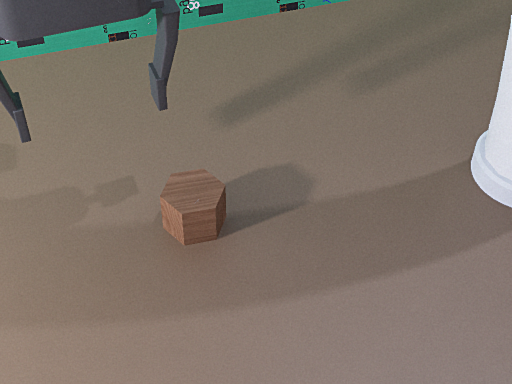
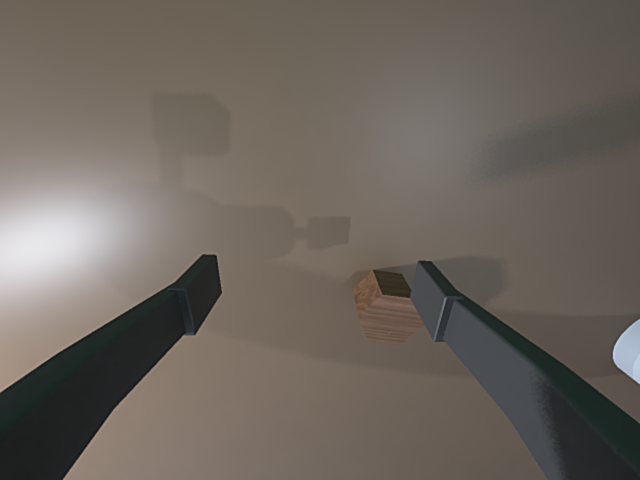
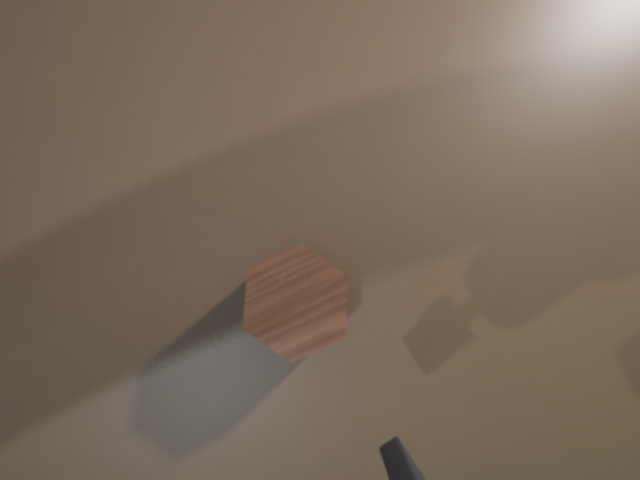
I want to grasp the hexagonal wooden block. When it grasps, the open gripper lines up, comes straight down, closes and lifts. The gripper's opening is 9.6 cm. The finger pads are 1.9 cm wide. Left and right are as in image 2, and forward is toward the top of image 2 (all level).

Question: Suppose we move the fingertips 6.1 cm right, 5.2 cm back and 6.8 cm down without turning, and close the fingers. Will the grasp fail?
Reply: No

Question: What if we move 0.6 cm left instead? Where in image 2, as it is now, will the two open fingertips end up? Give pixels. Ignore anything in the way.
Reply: (208, 274) and (401, 280)

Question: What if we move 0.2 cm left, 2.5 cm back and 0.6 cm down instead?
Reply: (226, 307) and (399, 312)

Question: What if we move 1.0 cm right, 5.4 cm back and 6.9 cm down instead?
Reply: (273, 288) and (387, 292)

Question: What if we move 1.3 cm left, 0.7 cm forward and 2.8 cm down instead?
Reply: (213, 240) and (376, 245)

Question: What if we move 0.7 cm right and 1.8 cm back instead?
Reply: (238, 304) and (420, 309)

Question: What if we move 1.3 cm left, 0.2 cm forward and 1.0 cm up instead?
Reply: (181, 282) and (392, 288)

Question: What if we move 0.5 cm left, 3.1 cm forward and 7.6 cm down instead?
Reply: (245, 183) and (376, 188)

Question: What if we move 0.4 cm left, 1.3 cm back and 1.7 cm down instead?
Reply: (226, 278) and (392, 282)
